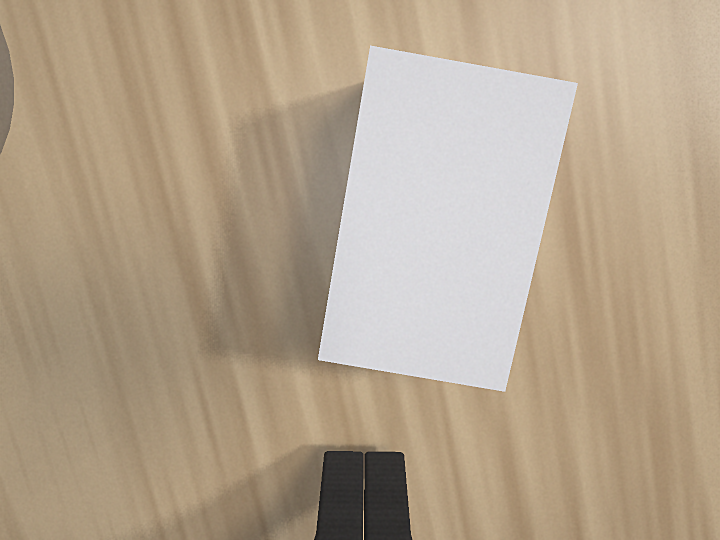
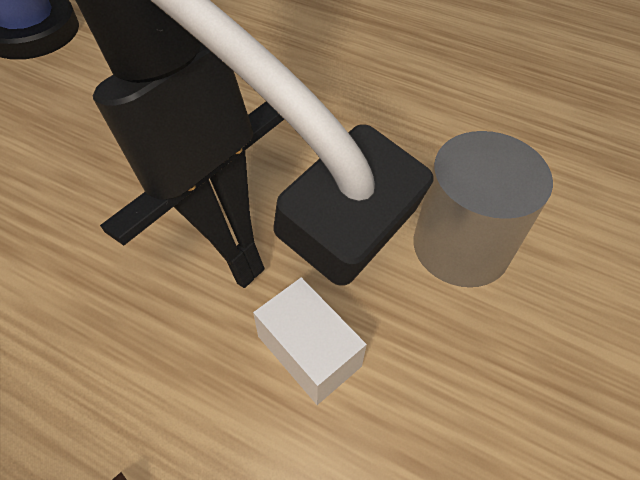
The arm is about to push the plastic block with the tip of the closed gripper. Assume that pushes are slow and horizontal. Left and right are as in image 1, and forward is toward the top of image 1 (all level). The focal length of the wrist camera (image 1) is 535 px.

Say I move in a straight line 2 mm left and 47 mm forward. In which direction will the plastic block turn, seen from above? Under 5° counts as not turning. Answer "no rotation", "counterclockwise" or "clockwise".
clockwise

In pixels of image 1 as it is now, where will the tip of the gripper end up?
(356, 282)

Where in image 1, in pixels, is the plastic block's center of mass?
(430, 220)
